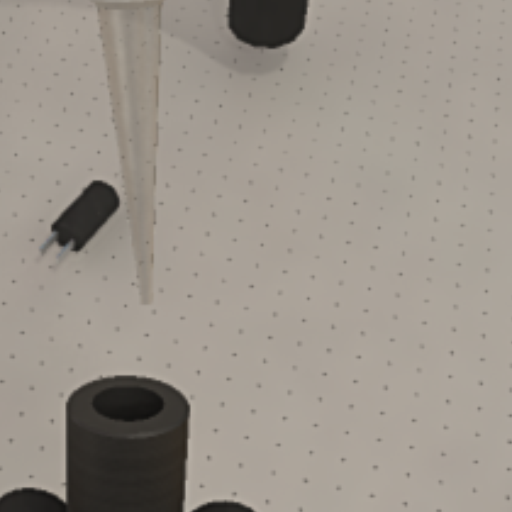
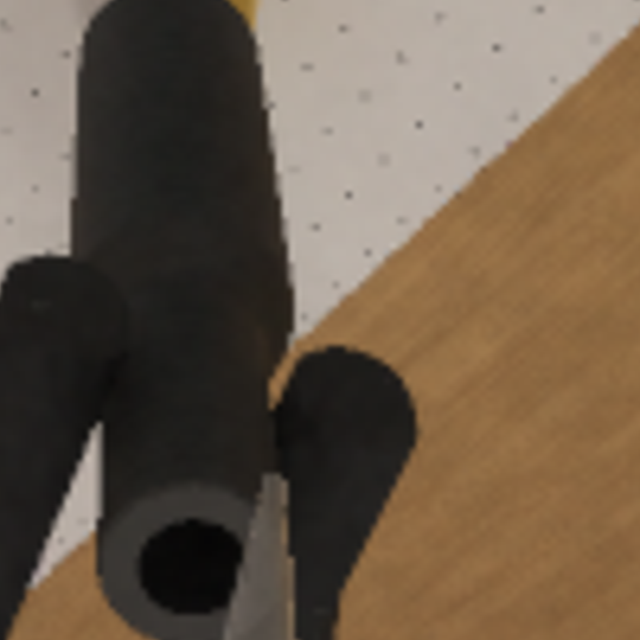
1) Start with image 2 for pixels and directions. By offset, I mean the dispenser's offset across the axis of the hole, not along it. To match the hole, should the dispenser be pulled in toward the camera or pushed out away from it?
Pushed out
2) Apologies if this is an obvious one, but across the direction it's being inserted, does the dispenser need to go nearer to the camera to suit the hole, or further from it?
further
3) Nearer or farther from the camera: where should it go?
farther
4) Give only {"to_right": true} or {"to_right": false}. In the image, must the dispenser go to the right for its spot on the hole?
{"to_right": false}
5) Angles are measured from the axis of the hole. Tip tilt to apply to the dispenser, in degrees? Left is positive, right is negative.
+6°
